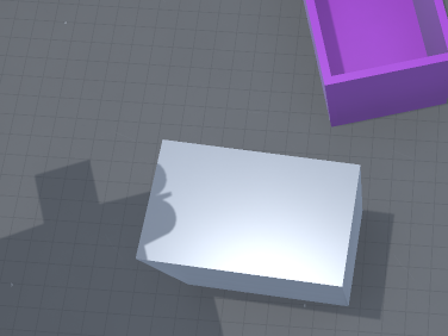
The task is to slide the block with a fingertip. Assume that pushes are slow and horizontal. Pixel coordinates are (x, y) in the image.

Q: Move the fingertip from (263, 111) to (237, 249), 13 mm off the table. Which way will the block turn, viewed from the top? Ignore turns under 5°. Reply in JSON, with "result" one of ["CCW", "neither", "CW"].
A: {"result": "CCW"}
